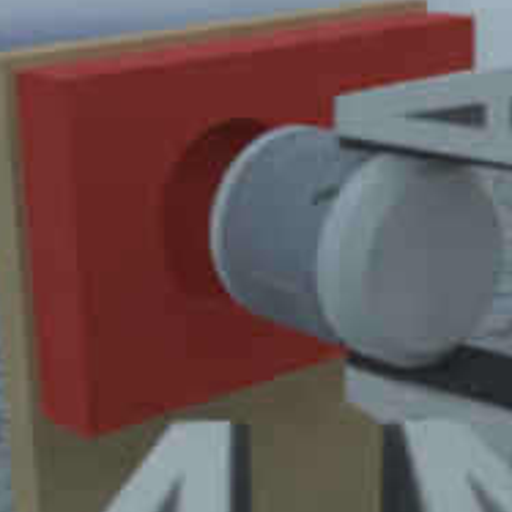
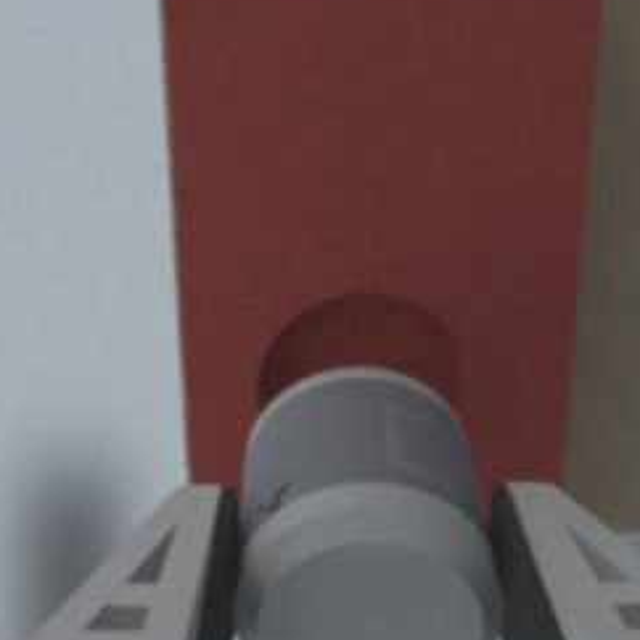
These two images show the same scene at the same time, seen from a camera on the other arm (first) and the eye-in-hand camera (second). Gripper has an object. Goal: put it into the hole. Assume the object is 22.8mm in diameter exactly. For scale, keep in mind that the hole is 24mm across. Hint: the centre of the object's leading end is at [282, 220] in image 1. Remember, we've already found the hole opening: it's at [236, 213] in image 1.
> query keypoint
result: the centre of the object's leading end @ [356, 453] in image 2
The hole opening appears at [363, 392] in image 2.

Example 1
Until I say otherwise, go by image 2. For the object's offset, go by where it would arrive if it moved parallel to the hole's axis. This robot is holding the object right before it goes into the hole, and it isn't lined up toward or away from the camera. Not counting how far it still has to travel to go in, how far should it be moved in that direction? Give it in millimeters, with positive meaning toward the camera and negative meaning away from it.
+1.9 mm

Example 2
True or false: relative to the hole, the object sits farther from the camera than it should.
True

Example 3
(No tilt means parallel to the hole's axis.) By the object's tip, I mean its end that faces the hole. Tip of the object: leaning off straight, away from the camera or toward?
Toward

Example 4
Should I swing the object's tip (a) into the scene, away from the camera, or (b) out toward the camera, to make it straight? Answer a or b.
a

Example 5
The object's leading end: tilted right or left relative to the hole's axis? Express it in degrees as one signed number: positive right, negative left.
+2

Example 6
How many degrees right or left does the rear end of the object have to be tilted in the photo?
2° right.
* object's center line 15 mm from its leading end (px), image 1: [362, 242]
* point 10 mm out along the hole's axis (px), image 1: [289, 227]
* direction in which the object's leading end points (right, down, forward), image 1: [-0.54, -0.17, 0.82]
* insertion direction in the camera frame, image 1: [-0.62, -0.18, 0.76]
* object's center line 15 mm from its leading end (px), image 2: [362, 541]
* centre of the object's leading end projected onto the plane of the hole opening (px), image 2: [350, 409]
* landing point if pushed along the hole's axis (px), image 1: [223, 205]

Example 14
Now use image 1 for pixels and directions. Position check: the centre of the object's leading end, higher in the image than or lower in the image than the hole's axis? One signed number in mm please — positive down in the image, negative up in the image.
-0.6

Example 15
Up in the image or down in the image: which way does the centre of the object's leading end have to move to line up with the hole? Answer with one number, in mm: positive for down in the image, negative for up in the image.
+0.6

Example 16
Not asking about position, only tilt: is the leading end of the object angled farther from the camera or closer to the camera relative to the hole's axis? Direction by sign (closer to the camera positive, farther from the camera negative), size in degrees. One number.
-6
